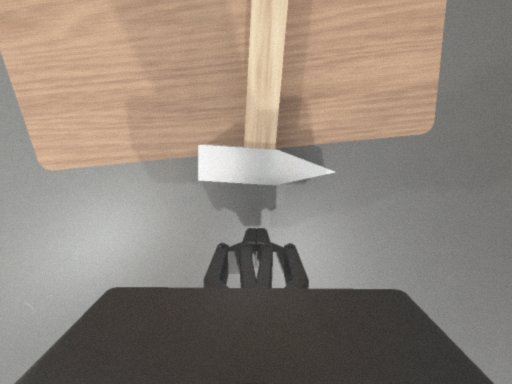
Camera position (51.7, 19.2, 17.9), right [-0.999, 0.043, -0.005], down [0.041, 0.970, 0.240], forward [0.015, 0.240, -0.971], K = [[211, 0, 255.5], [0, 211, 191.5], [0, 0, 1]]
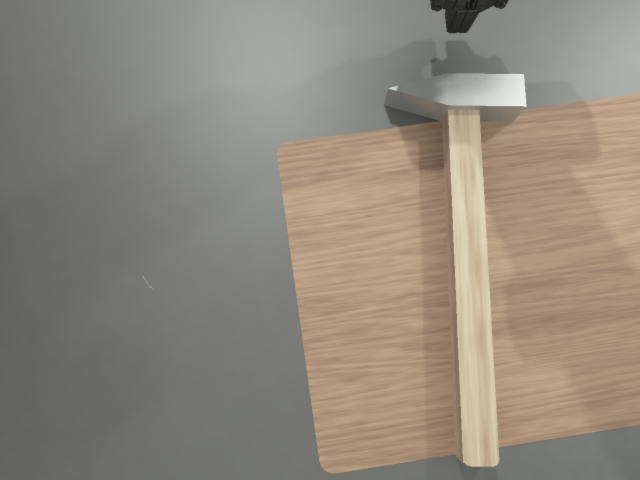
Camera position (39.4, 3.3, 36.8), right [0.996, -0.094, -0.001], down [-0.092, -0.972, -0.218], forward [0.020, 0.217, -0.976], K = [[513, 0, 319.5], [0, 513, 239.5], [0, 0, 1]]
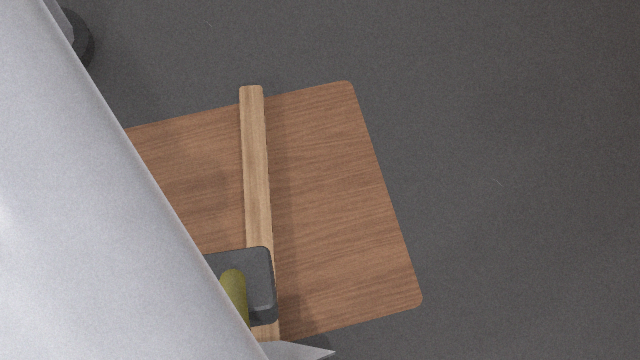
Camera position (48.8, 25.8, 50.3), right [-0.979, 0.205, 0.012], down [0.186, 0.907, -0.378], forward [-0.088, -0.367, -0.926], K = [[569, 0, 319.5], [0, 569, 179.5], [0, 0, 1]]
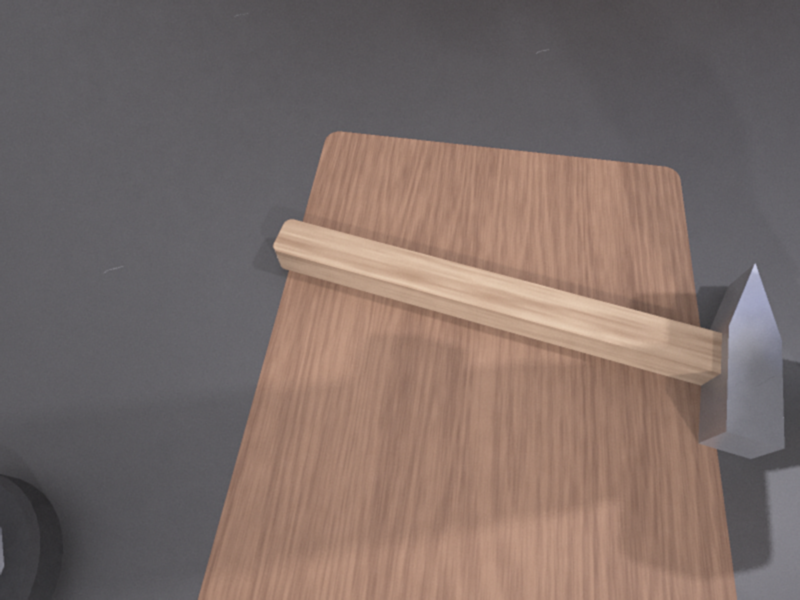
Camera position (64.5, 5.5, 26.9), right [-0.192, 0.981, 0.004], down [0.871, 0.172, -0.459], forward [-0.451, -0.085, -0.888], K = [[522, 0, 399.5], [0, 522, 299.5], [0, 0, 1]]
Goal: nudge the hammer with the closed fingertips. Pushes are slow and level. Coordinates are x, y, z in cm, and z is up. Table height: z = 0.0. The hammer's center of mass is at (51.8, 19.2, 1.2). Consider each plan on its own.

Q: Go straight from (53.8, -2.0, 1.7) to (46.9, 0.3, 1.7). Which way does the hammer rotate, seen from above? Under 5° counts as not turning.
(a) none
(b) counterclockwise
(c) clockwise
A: c

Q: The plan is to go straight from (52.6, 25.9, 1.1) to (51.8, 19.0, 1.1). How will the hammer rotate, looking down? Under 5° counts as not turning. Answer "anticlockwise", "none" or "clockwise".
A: none

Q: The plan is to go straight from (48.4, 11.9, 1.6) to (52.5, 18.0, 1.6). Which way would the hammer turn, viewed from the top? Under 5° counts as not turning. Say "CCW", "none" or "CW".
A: CCW

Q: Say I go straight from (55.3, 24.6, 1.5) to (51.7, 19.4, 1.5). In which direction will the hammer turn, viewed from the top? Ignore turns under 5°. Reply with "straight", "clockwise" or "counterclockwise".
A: straight

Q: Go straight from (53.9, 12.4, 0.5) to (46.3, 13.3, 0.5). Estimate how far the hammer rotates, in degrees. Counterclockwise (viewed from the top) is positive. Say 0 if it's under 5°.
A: -43

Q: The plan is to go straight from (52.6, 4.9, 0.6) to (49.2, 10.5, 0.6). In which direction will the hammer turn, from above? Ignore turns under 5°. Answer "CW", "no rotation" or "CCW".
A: CW

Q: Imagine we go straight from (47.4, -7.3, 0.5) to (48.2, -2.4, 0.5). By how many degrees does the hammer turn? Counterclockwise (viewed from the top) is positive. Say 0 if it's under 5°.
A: 0

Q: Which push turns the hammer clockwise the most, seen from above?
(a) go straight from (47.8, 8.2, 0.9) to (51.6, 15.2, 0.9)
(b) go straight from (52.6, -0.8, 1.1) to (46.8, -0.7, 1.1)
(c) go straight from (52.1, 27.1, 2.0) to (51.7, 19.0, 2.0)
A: (b)

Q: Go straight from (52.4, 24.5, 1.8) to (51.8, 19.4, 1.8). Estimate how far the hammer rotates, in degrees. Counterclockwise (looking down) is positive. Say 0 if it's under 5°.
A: 0

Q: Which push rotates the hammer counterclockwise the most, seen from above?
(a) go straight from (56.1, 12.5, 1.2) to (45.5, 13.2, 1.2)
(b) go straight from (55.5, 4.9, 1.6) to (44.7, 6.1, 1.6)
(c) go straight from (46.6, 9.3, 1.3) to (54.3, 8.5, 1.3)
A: (c)

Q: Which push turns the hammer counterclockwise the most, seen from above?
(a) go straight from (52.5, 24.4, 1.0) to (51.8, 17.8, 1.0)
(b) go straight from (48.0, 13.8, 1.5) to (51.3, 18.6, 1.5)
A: (b)
